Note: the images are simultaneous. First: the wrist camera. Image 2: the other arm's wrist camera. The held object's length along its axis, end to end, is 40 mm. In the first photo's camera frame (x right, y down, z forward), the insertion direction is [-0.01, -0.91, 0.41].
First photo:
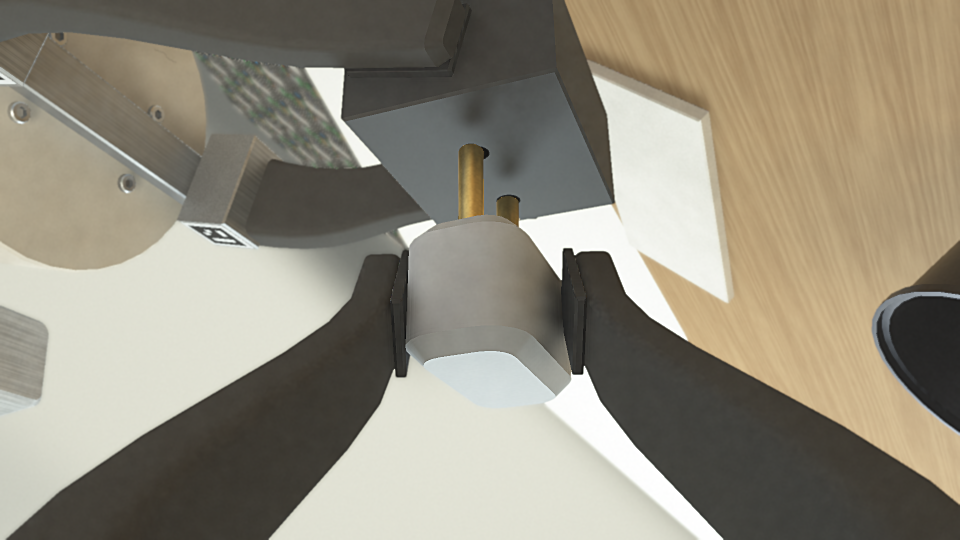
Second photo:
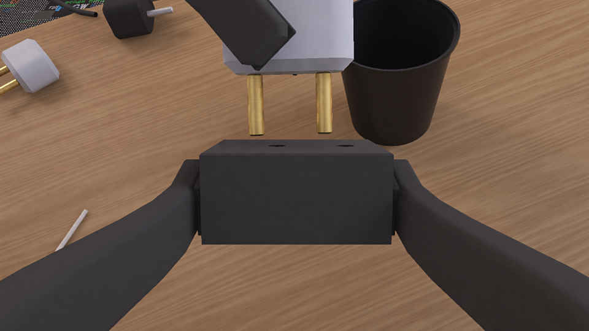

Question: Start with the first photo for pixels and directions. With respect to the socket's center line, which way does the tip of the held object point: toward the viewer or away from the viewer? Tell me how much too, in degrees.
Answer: away, 2 deg
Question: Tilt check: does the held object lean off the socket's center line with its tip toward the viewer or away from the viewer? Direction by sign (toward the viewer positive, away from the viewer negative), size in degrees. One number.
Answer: -2
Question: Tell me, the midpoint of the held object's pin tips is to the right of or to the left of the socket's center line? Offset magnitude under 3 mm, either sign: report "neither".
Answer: neither
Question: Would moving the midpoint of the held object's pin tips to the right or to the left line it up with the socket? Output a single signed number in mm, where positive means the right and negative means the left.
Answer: +0.5
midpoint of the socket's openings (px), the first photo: (493, 178)
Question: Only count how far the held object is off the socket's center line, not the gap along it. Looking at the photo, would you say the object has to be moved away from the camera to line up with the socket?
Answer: Yes
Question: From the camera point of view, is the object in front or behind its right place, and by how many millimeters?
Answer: In front, 5.8 mm
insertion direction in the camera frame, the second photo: [0.00, 0.99, 0.14]
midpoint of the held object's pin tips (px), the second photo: (290, 134)
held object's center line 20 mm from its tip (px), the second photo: (288, 62)
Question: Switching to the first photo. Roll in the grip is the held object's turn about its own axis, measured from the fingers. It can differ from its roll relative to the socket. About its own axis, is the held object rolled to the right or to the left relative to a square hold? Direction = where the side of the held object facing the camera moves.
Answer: left
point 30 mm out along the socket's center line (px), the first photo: (495, 322)
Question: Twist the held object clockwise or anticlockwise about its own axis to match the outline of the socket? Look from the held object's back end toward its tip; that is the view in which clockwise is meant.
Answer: clockwise
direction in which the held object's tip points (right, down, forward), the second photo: [0.03, 0.99, 0.13]
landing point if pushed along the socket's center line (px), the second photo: (290, 145)
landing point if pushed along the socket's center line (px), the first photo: (490, 162)
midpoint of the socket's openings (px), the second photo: (311, 145)
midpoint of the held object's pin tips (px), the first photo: (490, 176)
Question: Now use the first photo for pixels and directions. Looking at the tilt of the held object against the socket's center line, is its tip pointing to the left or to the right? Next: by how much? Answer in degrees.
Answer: 0 deg
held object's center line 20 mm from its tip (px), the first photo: (491, 271)
